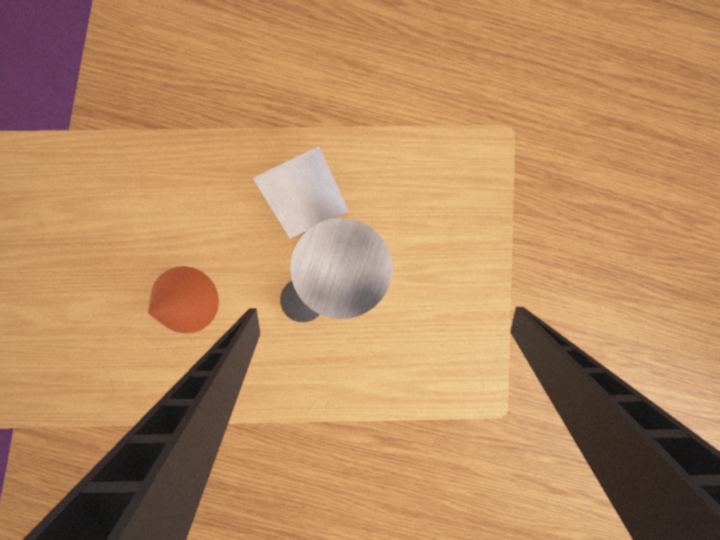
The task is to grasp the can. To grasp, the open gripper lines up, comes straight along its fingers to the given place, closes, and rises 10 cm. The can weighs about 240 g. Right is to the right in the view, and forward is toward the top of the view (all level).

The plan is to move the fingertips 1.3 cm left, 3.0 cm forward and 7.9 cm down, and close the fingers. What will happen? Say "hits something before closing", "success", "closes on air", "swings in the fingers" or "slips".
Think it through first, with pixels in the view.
Open fingertips: [273, 234] and [428, 234]
Their height above the table: 11.7 cm
Way in: clear.
The fingers overlap it by 2.0 cm from their tips.
Width at the pads: 5.1 cm
Once gripped, the pads press on it about 10° from head-on.
Weight: about 240 g
Center of mass: [345, 260]
The pads can hold that.
Answer: success
